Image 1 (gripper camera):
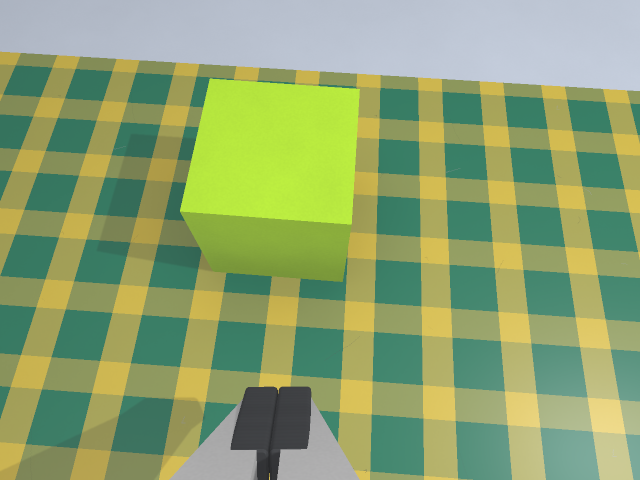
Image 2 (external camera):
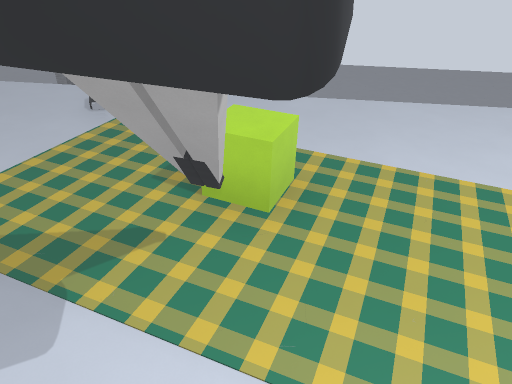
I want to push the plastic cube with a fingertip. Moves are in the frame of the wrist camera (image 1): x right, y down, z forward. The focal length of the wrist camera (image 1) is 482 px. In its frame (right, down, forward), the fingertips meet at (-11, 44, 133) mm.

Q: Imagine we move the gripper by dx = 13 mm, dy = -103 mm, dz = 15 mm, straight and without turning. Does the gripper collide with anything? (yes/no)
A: no

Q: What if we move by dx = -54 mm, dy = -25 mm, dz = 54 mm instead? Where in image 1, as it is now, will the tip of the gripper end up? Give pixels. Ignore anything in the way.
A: (151, 289)

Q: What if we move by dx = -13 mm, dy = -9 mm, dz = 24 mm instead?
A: (244, 348)

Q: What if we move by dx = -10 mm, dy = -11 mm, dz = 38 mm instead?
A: (259, 333)

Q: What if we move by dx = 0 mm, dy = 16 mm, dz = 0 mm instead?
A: (278, 457)
